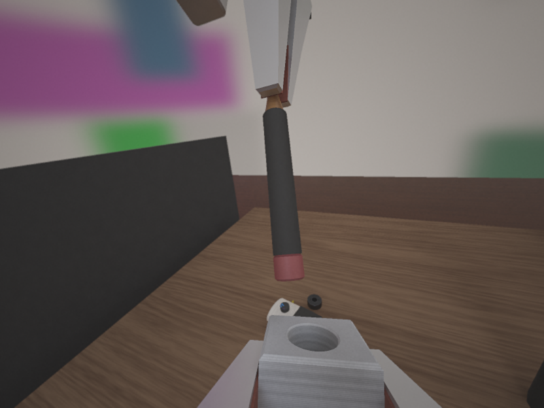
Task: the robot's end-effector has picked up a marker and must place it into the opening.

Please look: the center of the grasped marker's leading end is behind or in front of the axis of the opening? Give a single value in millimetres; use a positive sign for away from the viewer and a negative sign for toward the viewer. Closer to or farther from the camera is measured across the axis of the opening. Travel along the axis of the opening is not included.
3
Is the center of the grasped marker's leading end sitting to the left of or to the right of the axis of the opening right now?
Left
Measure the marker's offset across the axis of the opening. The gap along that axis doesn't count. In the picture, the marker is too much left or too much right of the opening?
Too much left
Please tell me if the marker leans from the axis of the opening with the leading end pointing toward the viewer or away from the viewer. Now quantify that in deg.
Toward, 8 deg
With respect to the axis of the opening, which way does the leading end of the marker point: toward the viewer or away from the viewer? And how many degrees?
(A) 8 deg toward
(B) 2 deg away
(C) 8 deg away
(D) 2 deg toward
A
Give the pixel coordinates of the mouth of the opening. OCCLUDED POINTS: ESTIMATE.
[312, 335]
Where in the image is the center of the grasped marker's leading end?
[289, 279]
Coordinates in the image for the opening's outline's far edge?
[311, 323]
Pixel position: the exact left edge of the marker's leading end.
[277, 280]
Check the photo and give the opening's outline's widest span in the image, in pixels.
51 px
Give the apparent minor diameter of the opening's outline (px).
26 px
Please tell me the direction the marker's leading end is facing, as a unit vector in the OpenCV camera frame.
[0.08, 0.97, -0.25]
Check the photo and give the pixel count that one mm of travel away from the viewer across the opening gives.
1.2
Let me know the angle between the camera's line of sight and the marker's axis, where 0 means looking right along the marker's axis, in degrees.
84 deg
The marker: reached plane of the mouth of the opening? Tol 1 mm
No
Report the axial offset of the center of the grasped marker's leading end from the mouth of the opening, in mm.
23 mm
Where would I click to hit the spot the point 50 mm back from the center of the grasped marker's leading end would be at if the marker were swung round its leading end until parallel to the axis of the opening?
[291, 178]
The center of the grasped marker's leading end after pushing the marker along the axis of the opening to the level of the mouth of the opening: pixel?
[289, 329]
